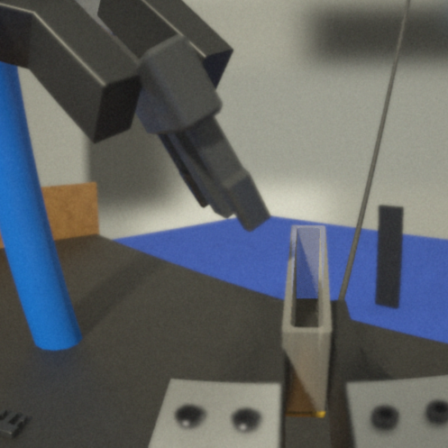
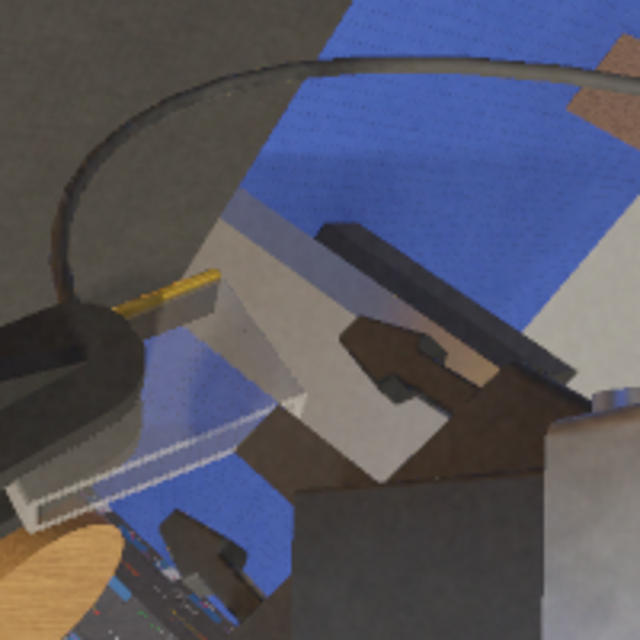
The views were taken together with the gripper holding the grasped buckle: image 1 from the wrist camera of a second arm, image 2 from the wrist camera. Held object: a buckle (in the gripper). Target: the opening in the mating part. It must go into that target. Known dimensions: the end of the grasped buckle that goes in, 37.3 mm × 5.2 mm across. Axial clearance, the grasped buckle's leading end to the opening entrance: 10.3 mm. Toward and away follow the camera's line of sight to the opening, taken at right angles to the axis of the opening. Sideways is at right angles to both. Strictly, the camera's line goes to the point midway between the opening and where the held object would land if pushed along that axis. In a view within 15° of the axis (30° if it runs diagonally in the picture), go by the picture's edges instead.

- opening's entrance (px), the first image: (307, 269)
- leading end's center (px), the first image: (230, 210)
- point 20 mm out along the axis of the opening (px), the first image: (309, 181)
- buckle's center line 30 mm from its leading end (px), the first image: (159, 89)
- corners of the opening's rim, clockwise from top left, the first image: (296, 227), (320, 227), (323, 327), (289, 327)
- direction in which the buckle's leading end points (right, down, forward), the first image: [0.45, 0.84, 0.31]
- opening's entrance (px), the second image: (164, 465)
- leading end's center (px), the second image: (266, 436)
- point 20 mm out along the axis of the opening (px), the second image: (235, 583)
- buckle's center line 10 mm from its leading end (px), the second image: (311, 474)
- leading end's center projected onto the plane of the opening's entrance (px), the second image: (224, 373)
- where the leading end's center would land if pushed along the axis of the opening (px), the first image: (233, 251)
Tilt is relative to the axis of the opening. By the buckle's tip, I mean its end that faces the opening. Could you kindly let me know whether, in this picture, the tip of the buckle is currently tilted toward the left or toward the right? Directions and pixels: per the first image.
The tip is tilted toward the right.
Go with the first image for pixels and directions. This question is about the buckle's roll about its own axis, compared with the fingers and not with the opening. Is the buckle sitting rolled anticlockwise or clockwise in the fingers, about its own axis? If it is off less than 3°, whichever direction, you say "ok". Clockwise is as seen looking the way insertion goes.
clockwise
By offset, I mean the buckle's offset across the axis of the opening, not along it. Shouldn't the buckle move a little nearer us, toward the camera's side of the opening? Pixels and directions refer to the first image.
Yes
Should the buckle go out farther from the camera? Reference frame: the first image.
No
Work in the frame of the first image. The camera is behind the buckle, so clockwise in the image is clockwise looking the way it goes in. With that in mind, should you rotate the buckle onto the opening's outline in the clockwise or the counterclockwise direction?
Rotate it in the clockwise direction.
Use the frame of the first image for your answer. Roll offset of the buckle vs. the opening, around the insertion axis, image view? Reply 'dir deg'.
ccw 34
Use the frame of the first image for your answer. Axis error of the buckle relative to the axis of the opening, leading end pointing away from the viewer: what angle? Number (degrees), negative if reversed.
-2
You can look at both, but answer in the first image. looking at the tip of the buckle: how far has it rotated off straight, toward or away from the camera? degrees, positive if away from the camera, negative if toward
-2°
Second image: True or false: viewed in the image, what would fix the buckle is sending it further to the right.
False
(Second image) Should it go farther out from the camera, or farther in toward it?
Farther out from the camera, 13 mm.
